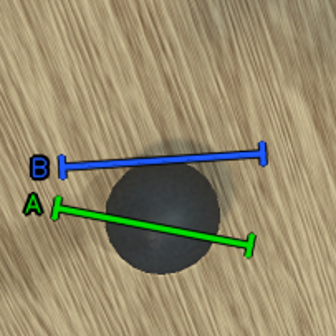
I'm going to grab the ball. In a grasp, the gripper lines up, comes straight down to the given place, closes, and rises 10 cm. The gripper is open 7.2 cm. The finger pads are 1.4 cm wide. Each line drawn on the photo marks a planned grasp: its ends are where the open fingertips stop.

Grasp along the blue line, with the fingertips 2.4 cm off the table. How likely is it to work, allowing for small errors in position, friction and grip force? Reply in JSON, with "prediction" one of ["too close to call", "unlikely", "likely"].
{"prediction": "unlikely"}
